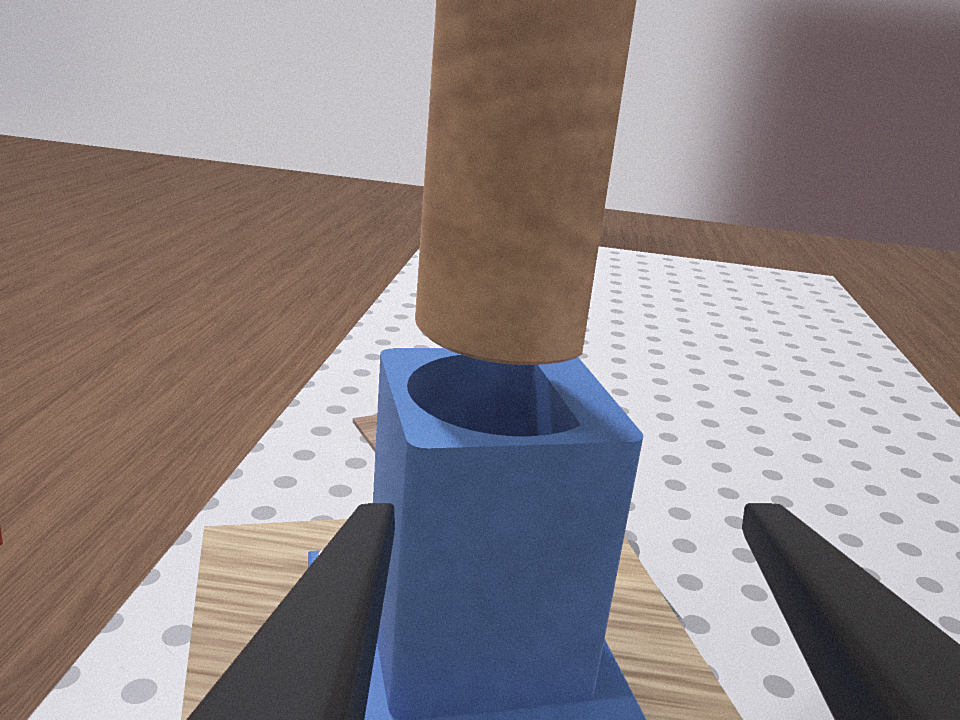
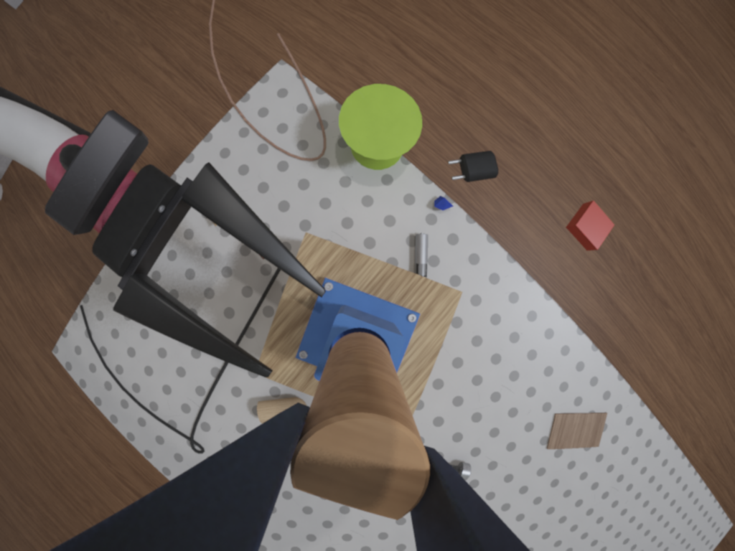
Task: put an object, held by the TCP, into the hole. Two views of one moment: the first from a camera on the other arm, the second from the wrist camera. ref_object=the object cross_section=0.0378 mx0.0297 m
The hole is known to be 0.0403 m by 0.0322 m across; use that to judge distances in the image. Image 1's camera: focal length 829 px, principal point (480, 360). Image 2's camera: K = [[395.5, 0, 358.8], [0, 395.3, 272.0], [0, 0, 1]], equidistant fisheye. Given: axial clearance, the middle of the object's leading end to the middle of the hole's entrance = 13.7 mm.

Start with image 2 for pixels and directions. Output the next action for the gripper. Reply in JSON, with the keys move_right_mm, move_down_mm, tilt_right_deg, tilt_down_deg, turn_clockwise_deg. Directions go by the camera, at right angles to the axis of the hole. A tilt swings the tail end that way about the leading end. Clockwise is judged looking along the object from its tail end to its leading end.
{"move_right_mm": -0.2, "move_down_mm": 0.5, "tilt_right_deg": 0, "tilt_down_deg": 0, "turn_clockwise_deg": 0}
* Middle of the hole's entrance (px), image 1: (502, 390)
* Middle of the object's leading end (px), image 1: (506, 330)
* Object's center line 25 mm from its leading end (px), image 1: (520, 209)
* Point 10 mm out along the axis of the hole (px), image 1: (507, 347)
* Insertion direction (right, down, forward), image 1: [-0.09, 0.92, 0.39]
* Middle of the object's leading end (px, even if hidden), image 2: (359, 362)
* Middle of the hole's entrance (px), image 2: (359, 358)
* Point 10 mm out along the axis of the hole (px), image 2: (359, 362)
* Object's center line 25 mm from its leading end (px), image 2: (359, 372)
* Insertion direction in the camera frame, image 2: [0.00, 0.00, 1.00]
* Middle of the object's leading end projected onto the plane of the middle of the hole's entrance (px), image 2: (359, 357)
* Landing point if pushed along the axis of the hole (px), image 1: (499, 390)
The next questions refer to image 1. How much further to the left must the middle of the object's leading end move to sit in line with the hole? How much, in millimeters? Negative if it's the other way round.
0
